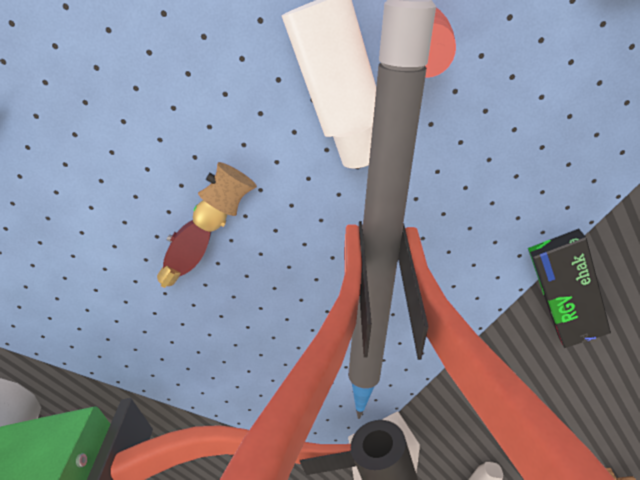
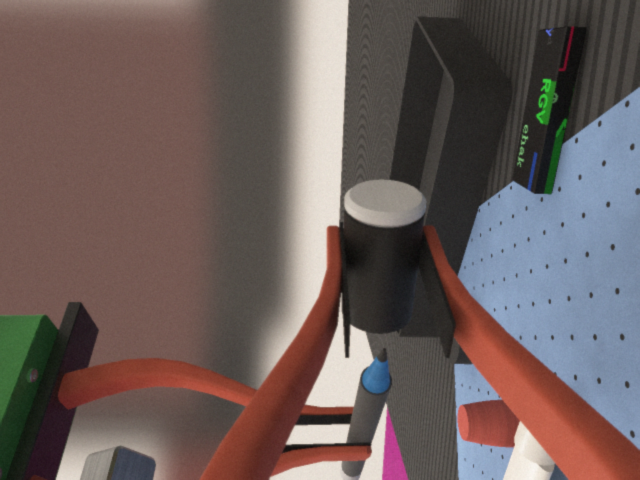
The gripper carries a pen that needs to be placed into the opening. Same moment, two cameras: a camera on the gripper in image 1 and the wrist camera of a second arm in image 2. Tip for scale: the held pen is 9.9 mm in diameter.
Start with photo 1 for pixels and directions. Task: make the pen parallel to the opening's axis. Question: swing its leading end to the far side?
no
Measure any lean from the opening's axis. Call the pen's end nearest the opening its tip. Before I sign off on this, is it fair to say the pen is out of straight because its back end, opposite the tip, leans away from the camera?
No
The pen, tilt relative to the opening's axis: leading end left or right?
left
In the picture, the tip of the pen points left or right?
left
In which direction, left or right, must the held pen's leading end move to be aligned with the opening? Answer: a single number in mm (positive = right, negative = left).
+2.9
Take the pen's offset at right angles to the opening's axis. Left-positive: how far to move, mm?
-2.9 mm
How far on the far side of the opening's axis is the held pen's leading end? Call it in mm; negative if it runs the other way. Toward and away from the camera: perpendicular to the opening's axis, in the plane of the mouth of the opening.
+3.3
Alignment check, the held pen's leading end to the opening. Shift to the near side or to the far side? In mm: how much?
3.3 mm to the near side
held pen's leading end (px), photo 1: (358, 417)
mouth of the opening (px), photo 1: (377, 443)
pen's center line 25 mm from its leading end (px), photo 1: (365, 364)
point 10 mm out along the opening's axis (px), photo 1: (370, 424)
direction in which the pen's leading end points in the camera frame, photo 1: [-0.04, 0.84, 0.54]
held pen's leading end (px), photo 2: (384, 349)
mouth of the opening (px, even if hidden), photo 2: (376, 309)
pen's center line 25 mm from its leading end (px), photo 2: (374, 386)
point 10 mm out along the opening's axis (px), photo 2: (374, 337)
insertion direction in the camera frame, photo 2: [0.00, -0.85, -0.53]
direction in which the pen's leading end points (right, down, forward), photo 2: [0.03, -0.64, -0.77]
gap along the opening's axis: 11.3 mm
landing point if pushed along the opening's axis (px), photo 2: (387, 318)
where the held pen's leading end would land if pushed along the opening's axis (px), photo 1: (366, 438)
